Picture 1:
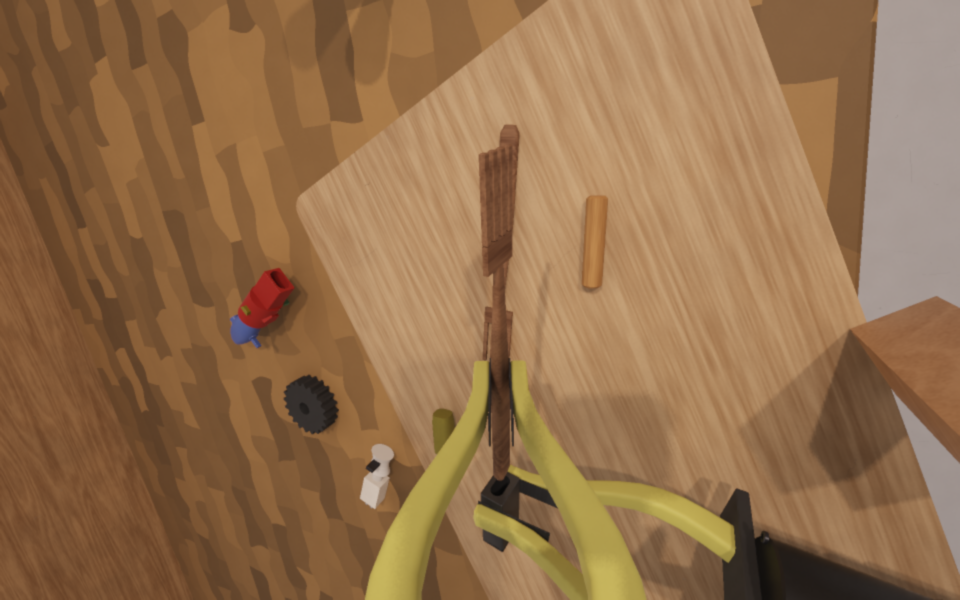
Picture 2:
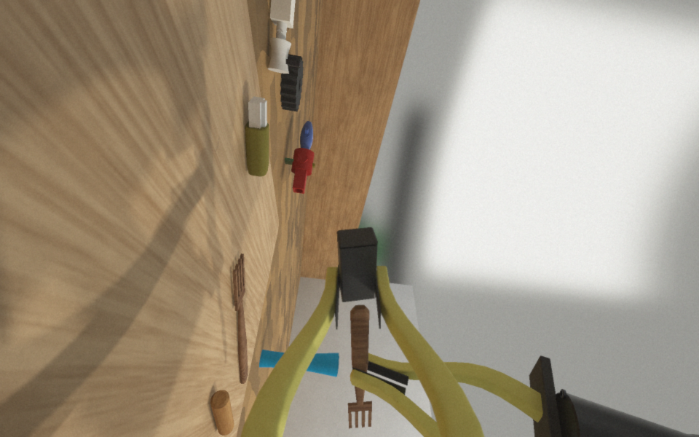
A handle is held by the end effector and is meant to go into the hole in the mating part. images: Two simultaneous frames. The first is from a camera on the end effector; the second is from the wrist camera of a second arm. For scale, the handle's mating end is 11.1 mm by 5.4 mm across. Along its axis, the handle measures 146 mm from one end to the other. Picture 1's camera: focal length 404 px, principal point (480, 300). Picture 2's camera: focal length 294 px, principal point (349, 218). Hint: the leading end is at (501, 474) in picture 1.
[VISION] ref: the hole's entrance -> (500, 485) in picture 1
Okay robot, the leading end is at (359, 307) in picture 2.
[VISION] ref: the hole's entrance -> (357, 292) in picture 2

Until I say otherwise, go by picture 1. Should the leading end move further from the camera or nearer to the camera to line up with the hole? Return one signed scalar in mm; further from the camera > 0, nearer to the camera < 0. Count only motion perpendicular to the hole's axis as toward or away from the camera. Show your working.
Picture 1: leading end at (501, 474), hole at (500, 485)
Picture 2: leading end at (359, 307), hole at (357, 292)
Let g be the gap along the axis, d the offset away from picture 1's camera, and s the offset to the right in picture 1
s ≈ 0.8 mm
In picture 1 it looks 4.5 mm out along the axis: 0.59 g + 0.81 d = 4.5
In picture 2 it looks 8.1 mm out along the axis: 0.69 g - 0.28 d + 0.67 s = 8.1
Solving: g = 10.2 mm, d = -1.9 mm
=> 1.9
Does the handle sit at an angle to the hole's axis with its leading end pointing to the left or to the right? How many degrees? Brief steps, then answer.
Leading end at (501, 474)
50 mm back along its center line: (500, 394)
If it were straight, that would be at (500, 394)
The difference has a component of 0.0 px to the left
At about 2.44 px/mm, that's 0.0 / 2.44 = 0.0 mm
Its back end leans asin(0.0 / 50) = 0° that way
=> 0 degrees
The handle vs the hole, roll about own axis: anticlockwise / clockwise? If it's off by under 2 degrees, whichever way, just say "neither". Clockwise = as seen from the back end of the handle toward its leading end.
Anticlockwise
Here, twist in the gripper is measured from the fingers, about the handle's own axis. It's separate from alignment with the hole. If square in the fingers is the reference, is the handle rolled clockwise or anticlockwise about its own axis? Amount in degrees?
Clockwise, 27 degrees
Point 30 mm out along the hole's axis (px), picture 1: (499, 442)
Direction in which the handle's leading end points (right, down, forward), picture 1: [0.04, 0.87, 0.48]
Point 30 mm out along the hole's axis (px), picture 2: (357, 327)
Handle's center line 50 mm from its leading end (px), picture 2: (359, 359)
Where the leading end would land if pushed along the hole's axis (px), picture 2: (359, 294)
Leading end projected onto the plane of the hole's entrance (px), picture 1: (502, 488)
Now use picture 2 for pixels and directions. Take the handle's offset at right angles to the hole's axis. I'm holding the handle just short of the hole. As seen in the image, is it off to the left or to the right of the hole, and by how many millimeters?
To the right, 1.5 mm
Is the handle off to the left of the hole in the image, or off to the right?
It's off to the right.
